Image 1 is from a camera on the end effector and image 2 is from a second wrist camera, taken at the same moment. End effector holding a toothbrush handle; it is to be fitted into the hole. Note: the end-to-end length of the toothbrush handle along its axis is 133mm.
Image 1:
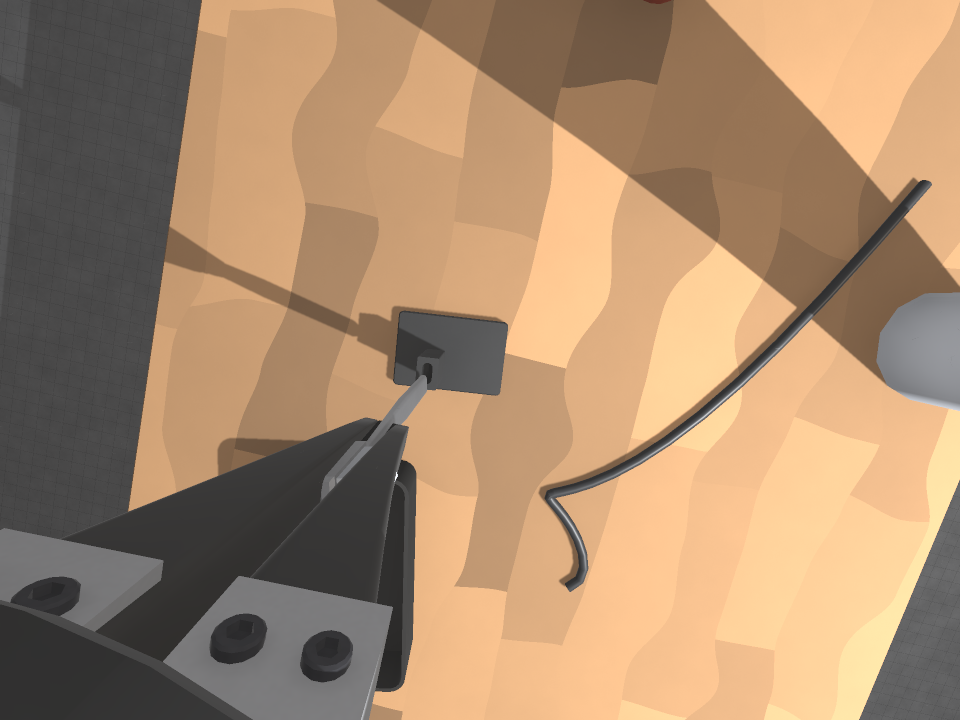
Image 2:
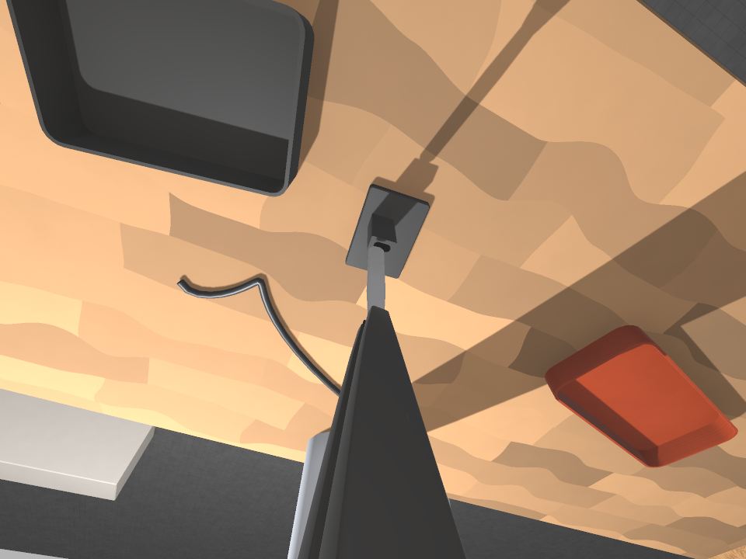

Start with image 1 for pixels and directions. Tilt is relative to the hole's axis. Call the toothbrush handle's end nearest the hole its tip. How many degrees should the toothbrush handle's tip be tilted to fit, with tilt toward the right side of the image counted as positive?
-2°
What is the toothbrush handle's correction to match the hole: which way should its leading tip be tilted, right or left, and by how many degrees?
Left, 2 degrees
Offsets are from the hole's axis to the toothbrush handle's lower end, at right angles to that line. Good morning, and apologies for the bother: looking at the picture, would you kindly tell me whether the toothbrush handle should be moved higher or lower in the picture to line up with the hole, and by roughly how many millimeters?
Higher, by 4 mm
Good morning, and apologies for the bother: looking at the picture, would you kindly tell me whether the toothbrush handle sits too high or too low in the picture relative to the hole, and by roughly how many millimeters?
Too low, by 4 mm
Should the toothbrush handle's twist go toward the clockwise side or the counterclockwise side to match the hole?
clockwise
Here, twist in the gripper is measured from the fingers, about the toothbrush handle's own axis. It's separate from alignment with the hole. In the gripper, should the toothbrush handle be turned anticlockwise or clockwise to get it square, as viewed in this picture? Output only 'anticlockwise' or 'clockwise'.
clockwise
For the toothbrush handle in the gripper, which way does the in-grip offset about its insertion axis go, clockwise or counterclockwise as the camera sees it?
counterclockwise
